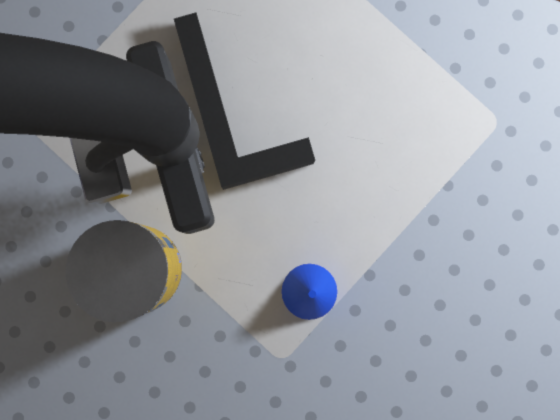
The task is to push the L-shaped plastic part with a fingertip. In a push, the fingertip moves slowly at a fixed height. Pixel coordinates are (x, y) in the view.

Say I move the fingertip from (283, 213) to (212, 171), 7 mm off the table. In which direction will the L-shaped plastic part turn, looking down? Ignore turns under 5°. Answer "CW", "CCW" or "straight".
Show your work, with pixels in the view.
In the view, it goes mostly left.
The center of mass is at (229, 119).
The push's line passes below the center of mass.
Pushing left, below the center of mass, turns it clockwise.
Answer: CW
